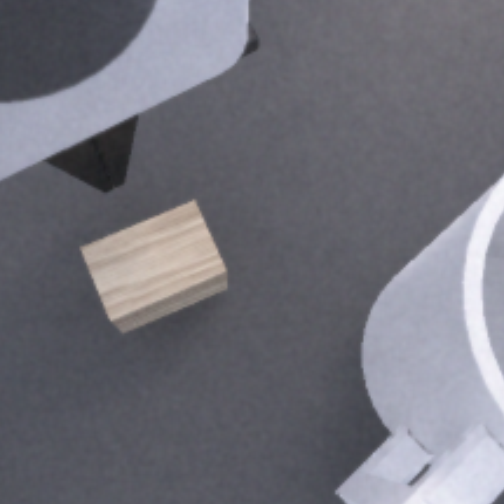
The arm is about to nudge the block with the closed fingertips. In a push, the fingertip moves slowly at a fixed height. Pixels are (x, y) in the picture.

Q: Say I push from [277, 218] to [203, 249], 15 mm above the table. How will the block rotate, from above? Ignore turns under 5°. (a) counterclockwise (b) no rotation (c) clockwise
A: b

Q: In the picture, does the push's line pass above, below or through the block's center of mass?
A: Through it

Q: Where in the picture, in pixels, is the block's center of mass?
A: [157, 269]

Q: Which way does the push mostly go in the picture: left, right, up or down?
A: left
